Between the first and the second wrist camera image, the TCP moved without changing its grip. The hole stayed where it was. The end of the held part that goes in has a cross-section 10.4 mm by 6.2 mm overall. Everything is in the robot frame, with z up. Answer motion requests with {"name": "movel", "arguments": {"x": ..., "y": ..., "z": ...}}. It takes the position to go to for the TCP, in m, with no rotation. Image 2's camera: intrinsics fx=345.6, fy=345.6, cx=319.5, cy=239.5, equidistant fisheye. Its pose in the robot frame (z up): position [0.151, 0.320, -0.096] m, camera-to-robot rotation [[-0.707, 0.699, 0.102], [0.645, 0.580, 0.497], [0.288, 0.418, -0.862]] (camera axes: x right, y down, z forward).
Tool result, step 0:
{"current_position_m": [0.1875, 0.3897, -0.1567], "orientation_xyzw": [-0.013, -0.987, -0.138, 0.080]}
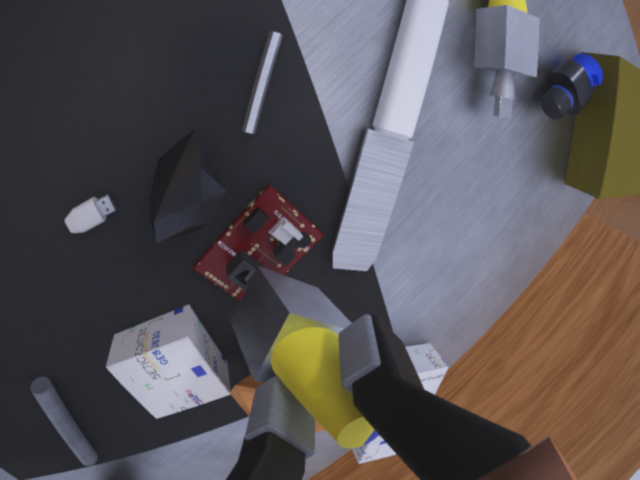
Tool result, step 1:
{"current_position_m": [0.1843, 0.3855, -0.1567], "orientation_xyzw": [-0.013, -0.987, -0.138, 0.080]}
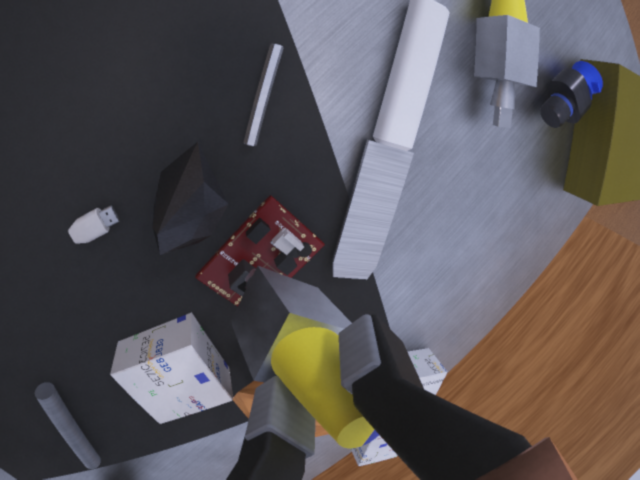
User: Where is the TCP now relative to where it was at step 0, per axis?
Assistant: [-0.0032, -0.0042, 0.0000]
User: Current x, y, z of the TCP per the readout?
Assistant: [0.1843, 0.3855, -0.1567]
